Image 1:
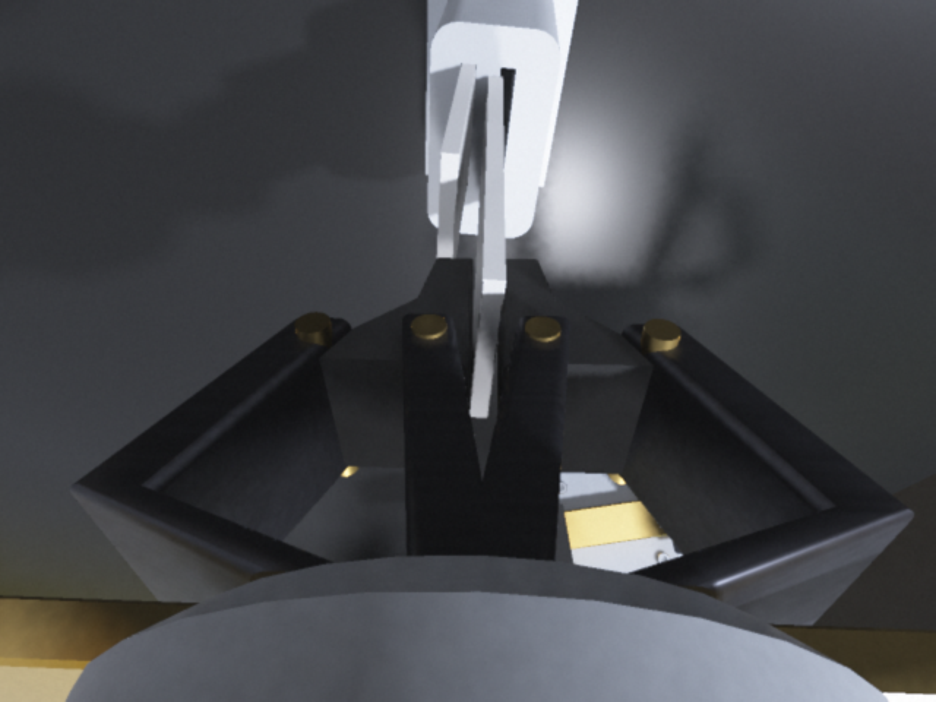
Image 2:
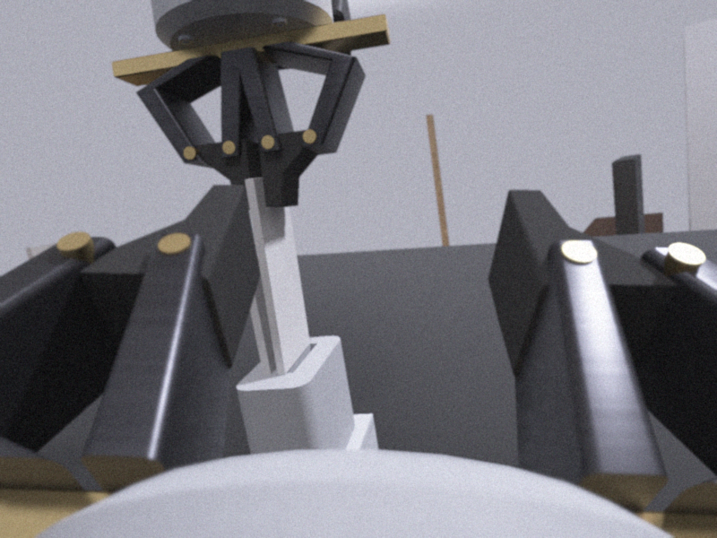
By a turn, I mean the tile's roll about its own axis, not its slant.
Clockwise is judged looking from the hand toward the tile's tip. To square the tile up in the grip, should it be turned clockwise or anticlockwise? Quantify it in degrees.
Anticlockwise, 4 degrees

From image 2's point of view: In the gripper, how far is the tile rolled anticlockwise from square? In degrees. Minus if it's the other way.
-4

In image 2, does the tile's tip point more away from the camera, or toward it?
Away

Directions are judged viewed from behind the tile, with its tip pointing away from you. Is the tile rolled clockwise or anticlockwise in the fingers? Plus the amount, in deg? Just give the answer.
Clockwise, 4 degrees
